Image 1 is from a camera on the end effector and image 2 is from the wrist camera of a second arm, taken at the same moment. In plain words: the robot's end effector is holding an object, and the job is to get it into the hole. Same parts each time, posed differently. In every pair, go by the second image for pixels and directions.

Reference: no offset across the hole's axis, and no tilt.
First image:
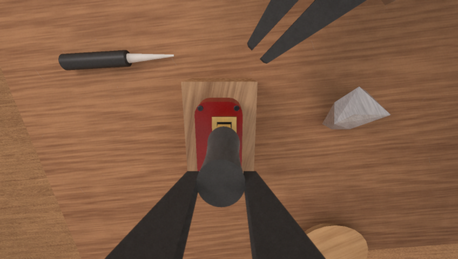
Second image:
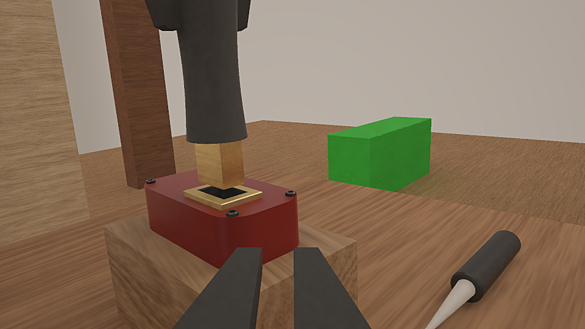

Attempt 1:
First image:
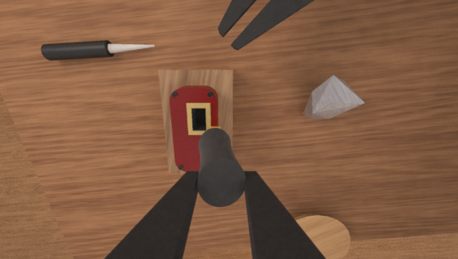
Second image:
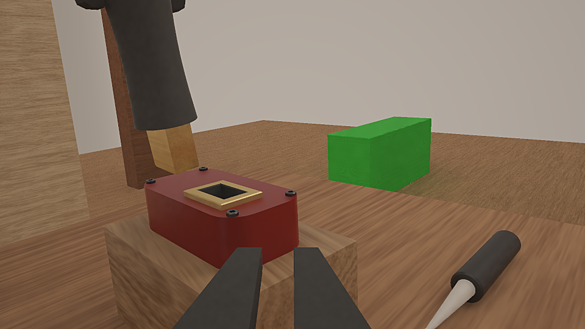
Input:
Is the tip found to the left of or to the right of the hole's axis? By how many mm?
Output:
18 mm left

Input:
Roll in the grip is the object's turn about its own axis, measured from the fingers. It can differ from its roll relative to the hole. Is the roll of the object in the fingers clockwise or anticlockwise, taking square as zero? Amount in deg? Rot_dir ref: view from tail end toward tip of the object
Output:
2° clockwise

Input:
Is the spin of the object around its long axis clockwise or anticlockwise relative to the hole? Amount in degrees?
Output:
2° clockwise

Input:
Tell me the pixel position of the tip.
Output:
[177, 166]

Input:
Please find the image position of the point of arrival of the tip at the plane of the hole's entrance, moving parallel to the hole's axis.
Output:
[180, 193]

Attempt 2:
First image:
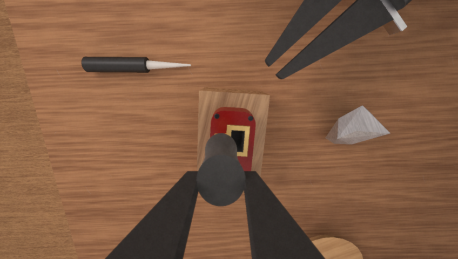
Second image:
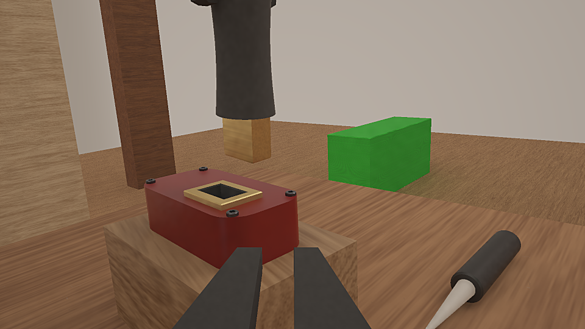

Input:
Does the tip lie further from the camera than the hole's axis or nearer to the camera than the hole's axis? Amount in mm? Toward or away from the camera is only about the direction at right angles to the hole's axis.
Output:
8 mm further

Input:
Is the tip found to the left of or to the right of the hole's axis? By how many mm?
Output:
13 mm right

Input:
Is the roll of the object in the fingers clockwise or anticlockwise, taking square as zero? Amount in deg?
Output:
0°

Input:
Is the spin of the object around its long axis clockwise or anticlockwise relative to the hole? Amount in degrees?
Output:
3° anticlockwise

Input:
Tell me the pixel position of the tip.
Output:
[247, 156]

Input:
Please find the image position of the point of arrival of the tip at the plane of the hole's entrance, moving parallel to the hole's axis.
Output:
[249, 183]

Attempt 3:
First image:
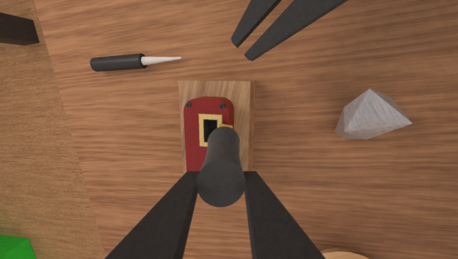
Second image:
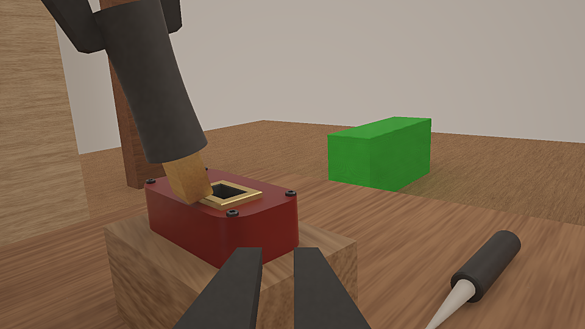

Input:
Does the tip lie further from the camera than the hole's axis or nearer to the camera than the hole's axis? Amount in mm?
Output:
5 mm nearer

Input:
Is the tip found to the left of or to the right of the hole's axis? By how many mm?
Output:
12 mm left

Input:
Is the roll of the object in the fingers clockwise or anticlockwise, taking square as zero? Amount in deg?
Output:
10° clockwise

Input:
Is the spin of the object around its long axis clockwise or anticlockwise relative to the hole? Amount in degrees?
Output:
10° clockwise

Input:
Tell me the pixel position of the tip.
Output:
[193, 194]

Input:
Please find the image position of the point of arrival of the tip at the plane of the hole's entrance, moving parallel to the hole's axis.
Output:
[193, 197]

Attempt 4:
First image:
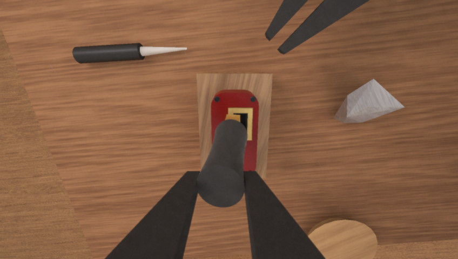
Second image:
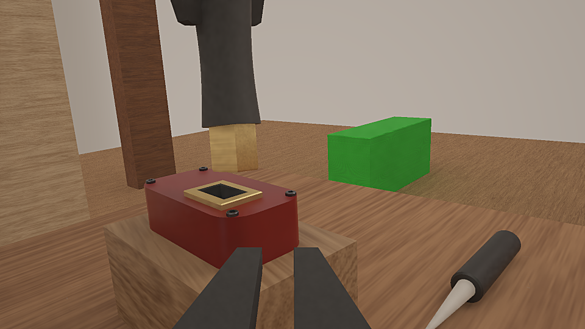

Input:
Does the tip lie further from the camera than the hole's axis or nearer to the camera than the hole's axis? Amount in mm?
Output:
2 mm further

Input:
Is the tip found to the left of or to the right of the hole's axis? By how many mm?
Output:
6 mm right

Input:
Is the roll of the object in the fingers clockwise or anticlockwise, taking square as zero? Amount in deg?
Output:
0°

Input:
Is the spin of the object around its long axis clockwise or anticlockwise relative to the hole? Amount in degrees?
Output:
0°

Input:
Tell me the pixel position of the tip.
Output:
[235, 170]

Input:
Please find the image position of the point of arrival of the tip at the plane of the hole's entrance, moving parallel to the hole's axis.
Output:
[236, 188]
